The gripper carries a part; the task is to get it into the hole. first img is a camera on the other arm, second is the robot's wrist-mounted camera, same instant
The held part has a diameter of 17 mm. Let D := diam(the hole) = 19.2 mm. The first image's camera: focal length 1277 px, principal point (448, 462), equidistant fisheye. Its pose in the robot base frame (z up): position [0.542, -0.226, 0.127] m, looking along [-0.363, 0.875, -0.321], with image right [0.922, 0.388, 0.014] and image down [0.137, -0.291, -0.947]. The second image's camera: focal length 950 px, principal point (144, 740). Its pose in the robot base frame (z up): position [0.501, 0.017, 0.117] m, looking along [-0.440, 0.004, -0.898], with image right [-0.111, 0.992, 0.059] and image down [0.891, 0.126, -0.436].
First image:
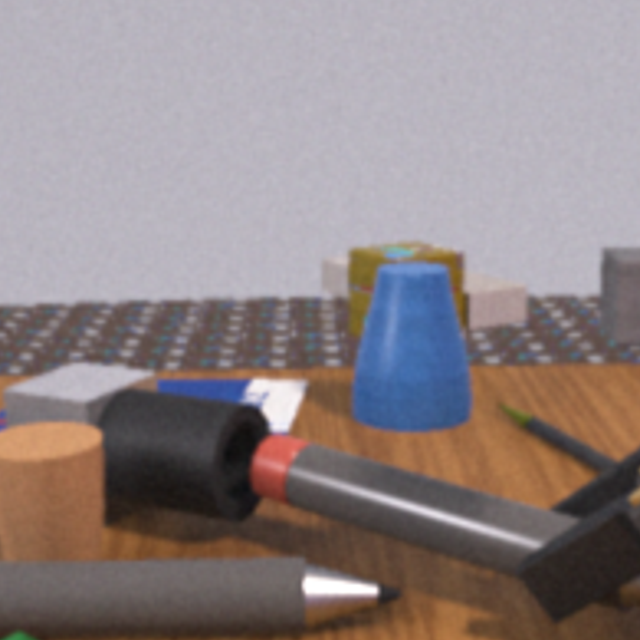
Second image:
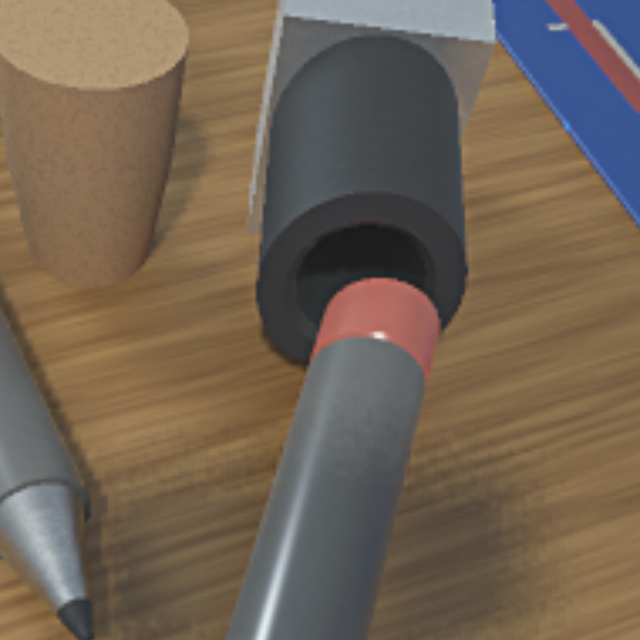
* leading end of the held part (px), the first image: (269, 465)
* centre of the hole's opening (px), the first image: (243, 463)
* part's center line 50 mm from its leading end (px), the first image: (429, 513)
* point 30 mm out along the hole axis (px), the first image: (346, 480)
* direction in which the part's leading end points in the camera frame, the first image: [-0.84, -0.23, 0.50]
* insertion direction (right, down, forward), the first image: [-0.92, -0.14, 0.36]
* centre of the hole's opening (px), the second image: (359, 290)
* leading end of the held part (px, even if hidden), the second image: (381, 323)
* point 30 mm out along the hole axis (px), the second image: (356, 440)
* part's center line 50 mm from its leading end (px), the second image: (307, 597)
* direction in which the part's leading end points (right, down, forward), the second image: [0.29, -0.87, 0.39]
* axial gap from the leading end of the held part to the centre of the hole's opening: 6 mm
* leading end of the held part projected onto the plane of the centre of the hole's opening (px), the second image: (381, 297)
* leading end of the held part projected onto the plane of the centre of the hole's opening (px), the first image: (251, 462)
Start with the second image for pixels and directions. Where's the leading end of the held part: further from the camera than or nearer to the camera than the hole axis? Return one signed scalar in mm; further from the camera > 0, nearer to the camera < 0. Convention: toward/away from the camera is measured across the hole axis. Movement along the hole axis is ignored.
2
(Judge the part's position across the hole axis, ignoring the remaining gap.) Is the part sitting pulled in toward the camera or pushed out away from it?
Pushed out away from the camera, 2 mm.
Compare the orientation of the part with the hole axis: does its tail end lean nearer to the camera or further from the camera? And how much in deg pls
0°
